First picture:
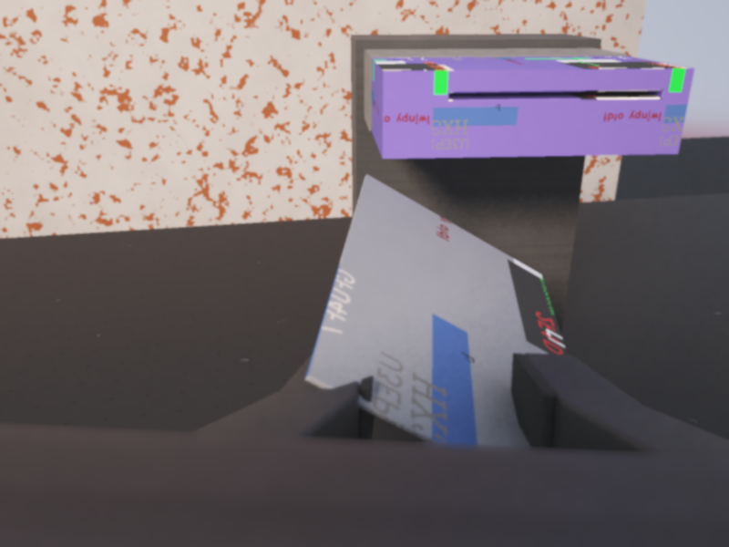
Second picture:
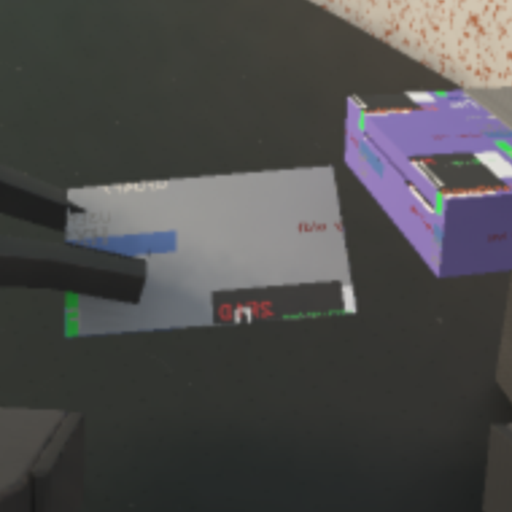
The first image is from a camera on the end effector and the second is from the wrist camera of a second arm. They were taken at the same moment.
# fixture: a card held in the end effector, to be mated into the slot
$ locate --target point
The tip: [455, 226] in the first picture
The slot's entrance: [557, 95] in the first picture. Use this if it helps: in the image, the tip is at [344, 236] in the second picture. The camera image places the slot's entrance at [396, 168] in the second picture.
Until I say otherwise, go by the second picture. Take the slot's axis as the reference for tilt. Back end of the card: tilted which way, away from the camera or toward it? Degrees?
Away from the camera, 10°

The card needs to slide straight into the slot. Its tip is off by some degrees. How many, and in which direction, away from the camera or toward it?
10 degrees, toward the camera.

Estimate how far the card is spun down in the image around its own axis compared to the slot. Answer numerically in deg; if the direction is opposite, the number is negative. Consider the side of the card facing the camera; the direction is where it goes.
30

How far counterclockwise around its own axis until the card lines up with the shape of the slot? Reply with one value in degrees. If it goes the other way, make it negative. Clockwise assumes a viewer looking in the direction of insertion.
30

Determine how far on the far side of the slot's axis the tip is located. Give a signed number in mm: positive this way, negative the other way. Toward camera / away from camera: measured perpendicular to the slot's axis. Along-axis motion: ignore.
37

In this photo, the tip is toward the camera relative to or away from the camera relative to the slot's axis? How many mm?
away, 37 mm

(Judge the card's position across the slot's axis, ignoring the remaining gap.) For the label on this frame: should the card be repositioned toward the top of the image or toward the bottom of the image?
Top

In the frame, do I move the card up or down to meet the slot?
up

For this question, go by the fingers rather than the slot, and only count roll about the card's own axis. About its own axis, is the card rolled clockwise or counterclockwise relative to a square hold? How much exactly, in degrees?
clockwise, 29 degrees
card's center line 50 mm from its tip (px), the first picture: [463, 328]
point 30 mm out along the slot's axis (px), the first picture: [606, 115]
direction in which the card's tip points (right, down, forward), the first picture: [0.10, -0.46, 0.88]
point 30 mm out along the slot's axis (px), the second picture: [290, 177]
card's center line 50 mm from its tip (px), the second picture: [181, 250]
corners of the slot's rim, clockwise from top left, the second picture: [365, 132], [432, 206], [431, 212], [364, 137]
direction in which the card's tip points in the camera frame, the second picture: [0.99, -0.08, -0.06]
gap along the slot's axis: 6 mm
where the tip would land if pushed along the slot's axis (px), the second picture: [361, 235]
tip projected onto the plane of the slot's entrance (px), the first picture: [451, 219]

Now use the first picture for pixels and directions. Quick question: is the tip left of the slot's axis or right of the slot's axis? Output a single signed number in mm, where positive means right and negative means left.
-25

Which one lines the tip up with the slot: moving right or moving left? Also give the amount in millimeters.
right, 25 mm

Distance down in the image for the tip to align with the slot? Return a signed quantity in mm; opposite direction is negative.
-32

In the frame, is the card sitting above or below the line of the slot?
Below
